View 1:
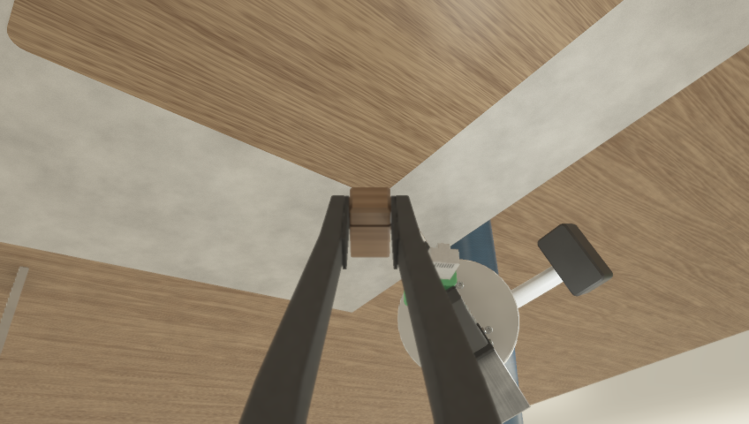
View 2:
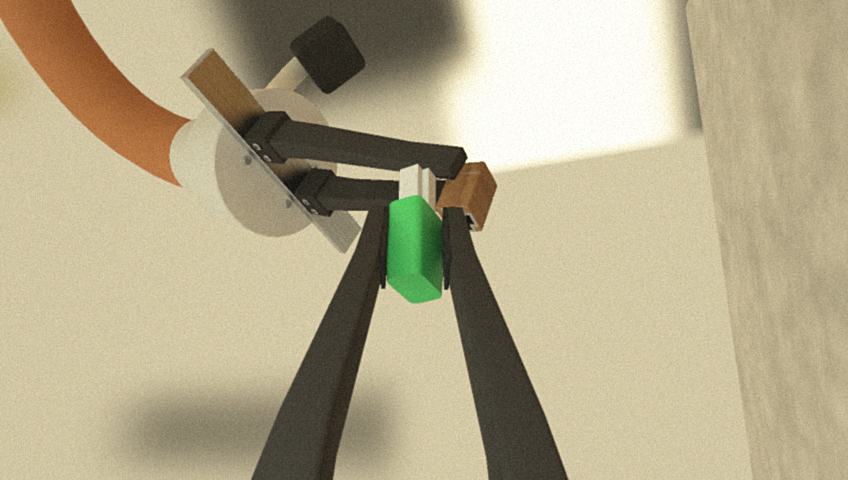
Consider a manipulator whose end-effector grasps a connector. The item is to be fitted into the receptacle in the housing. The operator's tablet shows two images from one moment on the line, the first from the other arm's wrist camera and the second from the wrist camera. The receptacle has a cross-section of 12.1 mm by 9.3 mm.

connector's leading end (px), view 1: [444, 255]
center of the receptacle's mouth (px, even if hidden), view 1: [370, 244]
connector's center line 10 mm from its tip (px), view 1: [438, 266]
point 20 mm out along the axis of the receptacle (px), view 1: [370, 279]
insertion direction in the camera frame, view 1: [0.00, -0.76, -0.65]
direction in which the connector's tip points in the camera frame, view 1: [0.13, -0.53, -0.84]
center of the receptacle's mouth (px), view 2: [458, 220]
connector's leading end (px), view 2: [417, 176]
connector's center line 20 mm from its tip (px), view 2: [416, 225]
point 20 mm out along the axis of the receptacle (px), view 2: [442, 263]
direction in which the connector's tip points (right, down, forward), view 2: [0.01, -0.83, 0.56]
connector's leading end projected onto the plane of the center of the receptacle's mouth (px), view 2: [422, 165]
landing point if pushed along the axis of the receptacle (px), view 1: [446, 246]

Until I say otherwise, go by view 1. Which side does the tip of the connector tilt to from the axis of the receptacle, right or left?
right

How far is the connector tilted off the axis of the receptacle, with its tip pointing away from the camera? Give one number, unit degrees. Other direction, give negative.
-16

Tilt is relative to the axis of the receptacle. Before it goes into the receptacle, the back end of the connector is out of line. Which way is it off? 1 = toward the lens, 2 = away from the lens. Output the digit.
2

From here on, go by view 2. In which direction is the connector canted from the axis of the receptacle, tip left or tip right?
left

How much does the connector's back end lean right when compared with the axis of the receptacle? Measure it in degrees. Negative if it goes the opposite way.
18
